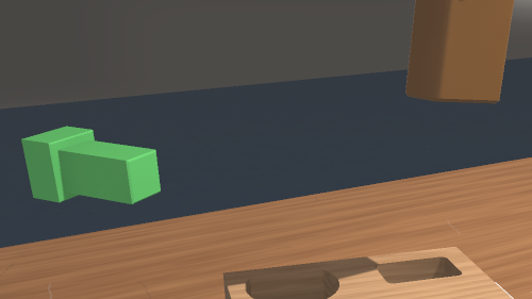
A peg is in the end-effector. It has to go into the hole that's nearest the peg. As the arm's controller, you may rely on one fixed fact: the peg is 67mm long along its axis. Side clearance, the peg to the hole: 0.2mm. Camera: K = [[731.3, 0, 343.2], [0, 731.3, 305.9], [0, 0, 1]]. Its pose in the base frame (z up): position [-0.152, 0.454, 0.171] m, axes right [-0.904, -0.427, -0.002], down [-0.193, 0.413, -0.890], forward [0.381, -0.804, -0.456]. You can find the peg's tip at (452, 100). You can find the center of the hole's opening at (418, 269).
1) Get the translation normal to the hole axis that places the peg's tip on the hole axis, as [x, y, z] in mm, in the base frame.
[8.1, 5.4, 0.0]

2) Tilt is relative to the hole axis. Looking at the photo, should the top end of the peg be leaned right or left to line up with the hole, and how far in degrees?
Left, 4°

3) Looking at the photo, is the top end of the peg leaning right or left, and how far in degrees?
Right, 4°

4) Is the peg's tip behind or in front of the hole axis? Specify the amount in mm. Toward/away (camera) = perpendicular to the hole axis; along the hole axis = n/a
Behind, 3 mm

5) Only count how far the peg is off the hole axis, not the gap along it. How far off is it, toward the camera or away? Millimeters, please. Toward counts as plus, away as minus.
-3 mm

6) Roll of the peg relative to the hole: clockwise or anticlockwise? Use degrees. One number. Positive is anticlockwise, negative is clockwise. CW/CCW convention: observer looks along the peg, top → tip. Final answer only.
18

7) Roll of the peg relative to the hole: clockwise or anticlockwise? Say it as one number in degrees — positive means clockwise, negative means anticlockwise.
-18

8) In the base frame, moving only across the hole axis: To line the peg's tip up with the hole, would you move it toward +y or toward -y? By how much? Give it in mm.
+y, 5 mm

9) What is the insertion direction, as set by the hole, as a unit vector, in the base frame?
[0.00, 0.00, -1.00]

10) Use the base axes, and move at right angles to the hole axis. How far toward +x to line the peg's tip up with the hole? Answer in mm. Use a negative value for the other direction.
8

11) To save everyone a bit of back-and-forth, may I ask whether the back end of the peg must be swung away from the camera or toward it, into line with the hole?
Toward

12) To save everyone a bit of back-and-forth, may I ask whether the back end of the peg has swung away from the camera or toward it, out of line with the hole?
Away

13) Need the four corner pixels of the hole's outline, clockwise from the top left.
(373, 264), (445, 256), (464, 274), (388, 284)

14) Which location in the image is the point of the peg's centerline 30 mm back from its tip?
(463, 11)

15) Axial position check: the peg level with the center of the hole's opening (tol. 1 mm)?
No

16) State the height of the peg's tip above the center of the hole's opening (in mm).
67 mm

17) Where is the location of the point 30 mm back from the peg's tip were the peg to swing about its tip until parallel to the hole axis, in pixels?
(457, 11)

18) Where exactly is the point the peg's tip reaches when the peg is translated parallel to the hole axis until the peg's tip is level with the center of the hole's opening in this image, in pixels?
(441, 268)
